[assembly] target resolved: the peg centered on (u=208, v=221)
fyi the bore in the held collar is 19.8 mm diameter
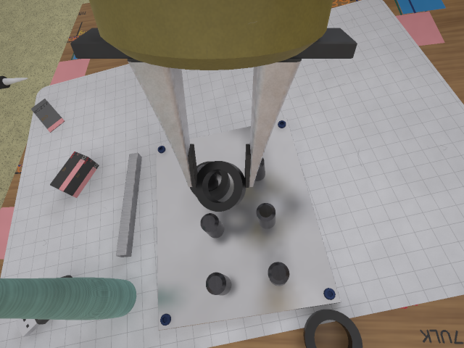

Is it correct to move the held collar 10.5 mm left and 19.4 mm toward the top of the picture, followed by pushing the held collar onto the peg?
Not yet. That move goes the wrong way. Tilt the held collar's back end 8° right and 23° toward the top of the picture, pivoting on its lower end. Shift the held collar 10.5 mm left and 19.4 mm toward the bottom of the picture. Then push it straight on.

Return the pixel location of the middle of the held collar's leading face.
[222, 185]

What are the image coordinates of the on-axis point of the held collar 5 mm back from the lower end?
[220, 186]

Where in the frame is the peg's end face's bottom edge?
[208, 227]

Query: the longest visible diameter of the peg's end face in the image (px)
13 px

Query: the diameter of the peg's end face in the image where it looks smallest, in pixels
12 px

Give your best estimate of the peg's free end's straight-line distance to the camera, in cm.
16.8 cm

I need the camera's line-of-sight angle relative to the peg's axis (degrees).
20°

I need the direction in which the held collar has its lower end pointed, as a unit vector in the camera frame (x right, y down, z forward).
[0.28, 0.03, 0.96]

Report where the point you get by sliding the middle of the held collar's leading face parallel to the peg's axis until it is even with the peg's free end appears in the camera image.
[225, 191]

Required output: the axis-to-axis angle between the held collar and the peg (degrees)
24°
